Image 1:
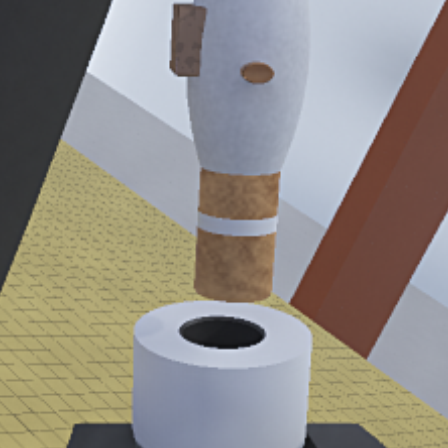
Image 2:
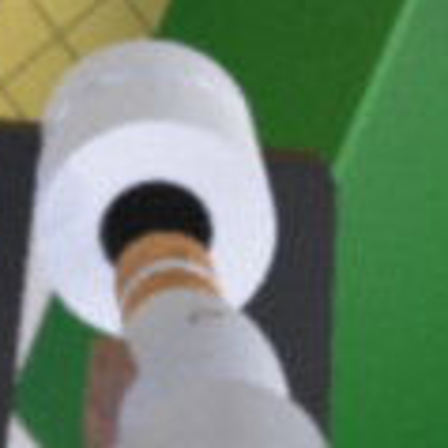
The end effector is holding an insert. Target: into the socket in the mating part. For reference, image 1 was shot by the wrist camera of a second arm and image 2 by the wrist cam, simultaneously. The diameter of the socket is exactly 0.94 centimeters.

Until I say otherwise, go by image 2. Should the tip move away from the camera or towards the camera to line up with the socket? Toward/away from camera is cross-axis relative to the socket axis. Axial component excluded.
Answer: Towards
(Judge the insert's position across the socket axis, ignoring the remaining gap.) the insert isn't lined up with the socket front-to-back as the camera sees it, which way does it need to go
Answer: forward, toward the camera
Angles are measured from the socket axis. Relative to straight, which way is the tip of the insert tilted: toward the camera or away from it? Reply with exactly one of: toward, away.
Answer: away
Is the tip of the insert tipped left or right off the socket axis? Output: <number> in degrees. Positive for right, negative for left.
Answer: -3
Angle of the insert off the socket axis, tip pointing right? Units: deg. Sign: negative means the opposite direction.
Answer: -3
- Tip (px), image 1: (232, 292)
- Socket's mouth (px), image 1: (222, 332)
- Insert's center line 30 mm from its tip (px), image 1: (249, 27)
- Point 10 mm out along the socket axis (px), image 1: (225, 251)
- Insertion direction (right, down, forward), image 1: [0.00, 0.95, 0.32]
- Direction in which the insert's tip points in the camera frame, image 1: [-0.03, 0.97, 0.25]
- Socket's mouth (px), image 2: (155, 233)
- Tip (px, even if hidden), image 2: (164, 280)
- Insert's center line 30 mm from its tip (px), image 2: (200, 415)
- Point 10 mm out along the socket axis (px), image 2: (161, 278)
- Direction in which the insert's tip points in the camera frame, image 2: [0.01, -0.28, 0.96]
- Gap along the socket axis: 5.7 mm
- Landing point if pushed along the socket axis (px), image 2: (160, 254)
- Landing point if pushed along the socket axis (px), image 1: (230, 338)
